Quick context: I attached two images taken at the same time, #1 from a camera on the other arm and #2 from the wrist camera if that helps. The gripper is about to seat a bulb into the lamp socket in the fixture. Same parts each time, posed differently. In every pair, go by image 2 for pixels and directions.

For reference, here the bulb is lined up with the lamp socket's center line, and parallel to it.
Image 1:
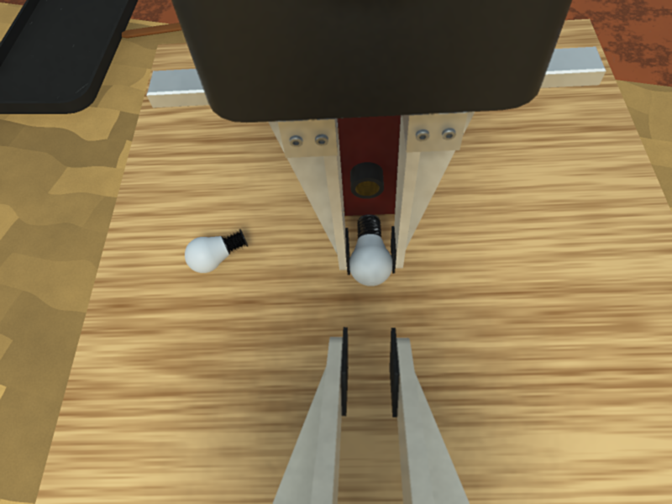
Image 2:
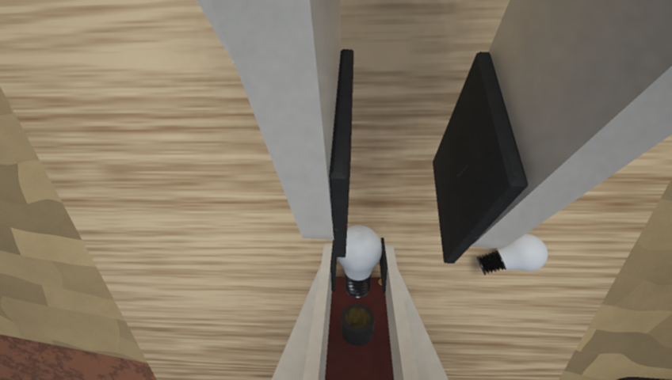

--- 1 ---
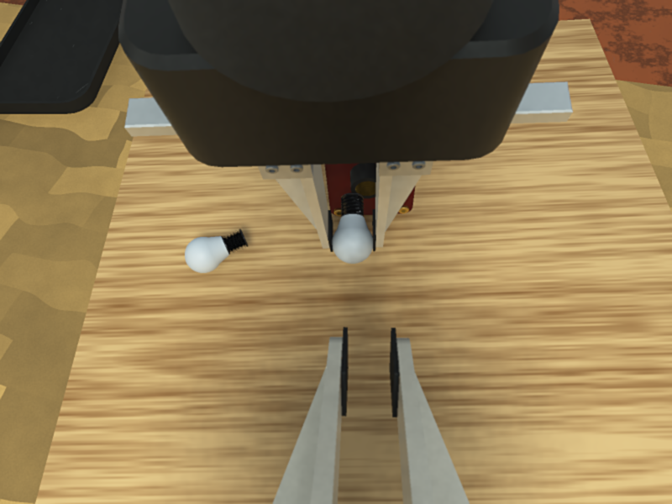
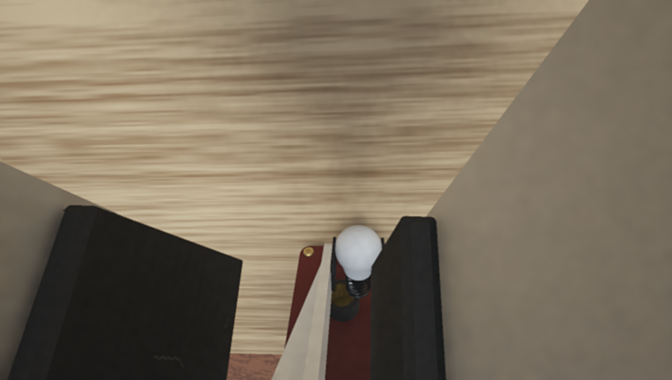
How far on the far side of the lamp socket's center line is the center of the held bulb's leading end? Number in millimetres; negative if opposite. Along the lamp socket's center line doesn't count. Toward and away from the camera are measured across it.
-0.6
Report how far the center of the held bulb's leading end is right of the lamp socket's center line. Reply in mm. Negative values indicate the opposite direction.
8.0
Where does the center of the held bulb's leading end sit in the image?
(357, 289)
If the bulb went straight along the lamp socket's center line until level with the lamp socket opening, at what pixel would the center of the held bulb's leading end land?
(357, 295)
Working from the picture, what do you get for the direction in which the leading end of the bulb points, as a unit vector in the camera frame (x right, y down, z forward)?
[0.02, 0.87, 0.49]

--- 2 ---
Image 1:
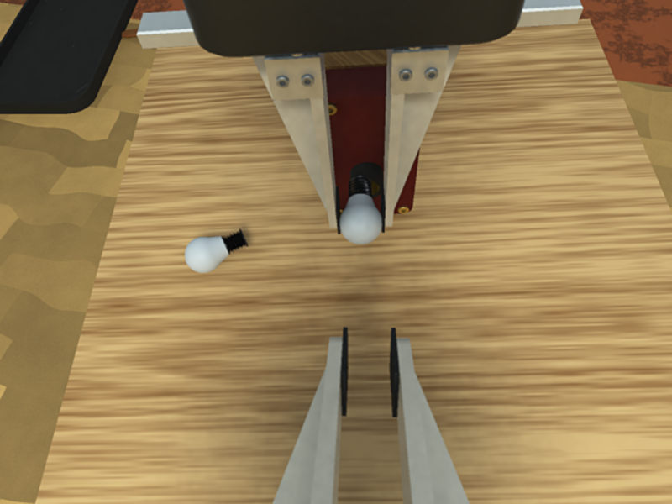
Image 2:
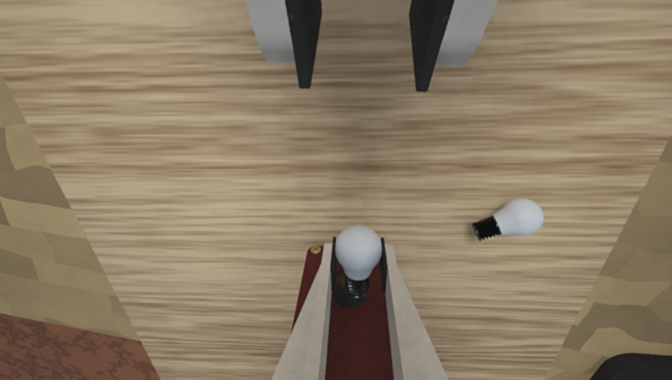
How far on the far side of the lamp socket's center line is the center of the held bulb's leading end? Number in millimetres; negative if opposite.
-7.1
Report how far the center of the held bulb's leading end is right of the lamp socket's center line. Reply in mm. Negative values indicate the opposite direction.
3.7
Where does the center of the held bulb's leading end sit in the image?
(357, 289)
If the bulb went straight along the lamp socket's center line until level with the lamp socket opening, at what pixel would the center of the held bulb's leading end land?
(357, 290)
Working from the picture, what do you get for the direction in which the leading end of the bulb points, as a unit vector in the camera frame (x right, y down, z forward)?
[0.01, 0.87, 0.49]

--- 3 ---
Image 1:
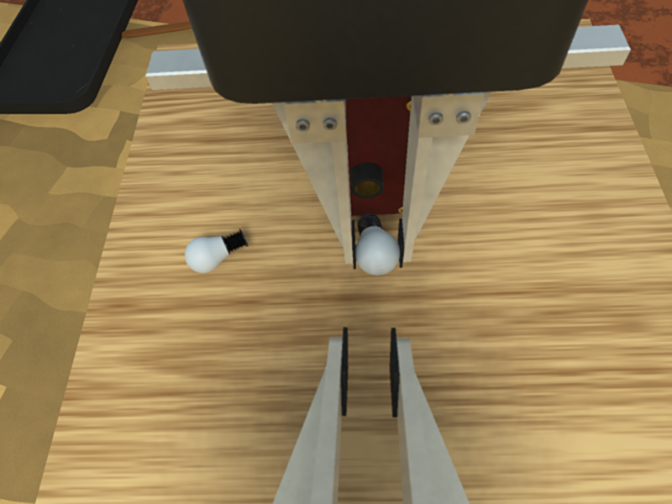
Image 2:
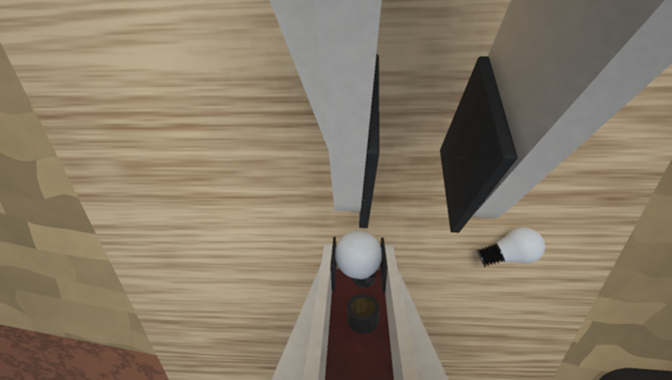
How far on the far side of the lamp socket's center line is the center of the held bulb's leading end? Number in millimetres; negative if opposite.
0.1
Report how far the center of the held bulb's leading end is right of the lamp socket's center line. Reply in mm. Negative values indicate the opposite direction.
0.2
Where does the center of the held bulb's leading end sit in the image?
(364, 277)
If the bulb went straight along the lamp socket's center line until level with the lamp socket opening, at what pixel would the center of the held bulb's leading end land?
(363, 306)
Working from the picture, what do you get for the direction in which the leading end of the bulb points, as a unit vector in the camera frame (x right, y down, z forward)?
[0.17, 0.61, 0.77]

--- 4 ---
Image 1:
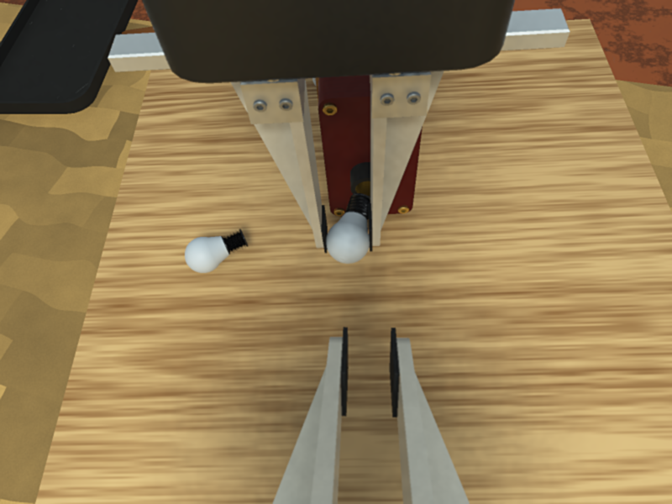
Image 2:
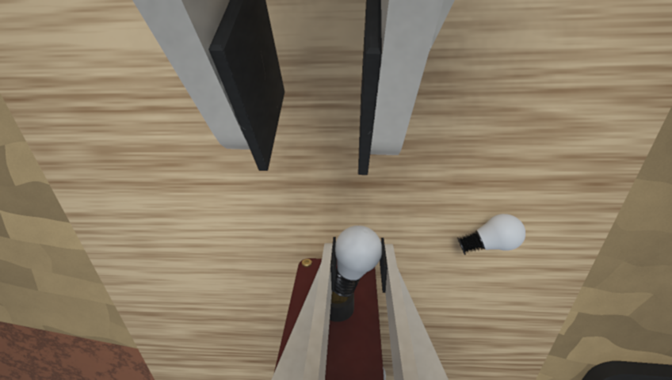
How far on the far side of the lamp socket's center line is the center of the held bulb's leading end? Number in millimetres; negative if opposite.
-7.6
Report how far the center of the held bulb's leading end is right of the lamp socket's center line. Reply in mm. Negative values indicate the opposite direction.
2.7
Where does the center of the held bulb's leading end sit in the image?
(342, 287)
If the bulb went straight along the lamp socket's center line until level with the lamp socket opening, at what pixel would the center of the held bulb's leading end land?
(343, 305)
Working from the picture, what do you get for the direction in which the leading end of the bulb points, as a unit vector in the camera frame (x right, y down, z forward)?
[-0.27, 0.83, 0.48]
